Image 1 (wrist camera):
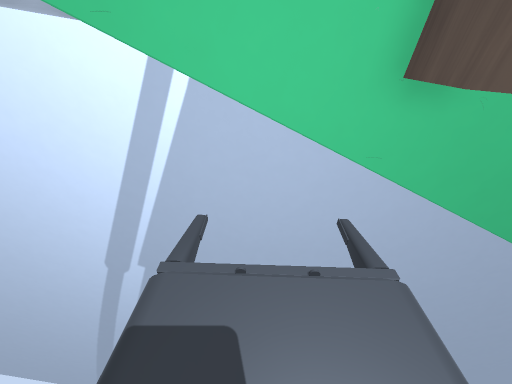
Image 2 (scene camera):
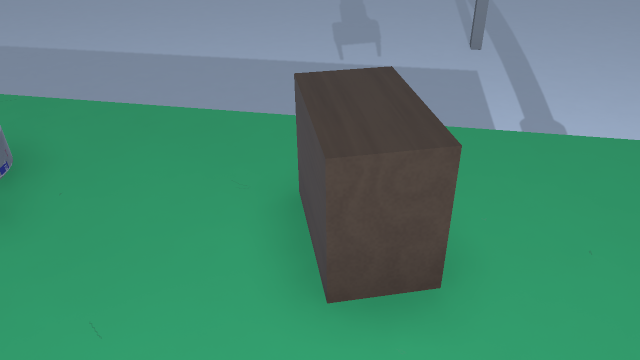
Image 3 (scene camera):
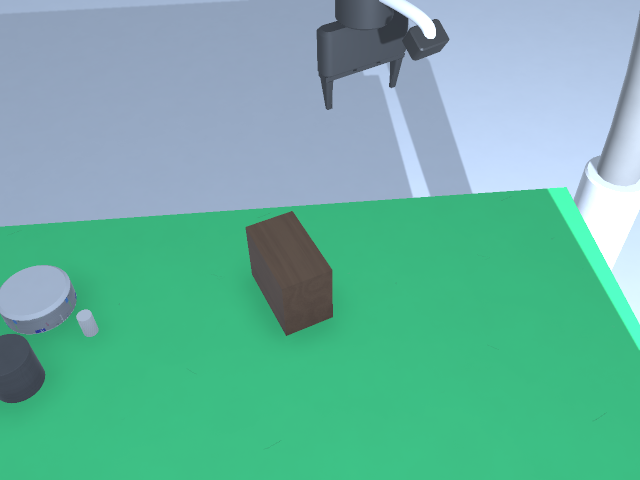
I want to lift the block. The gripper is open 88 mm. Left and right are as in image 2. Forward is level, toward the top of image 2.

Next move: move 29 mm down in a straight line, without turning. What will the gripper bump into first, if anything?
Nothing
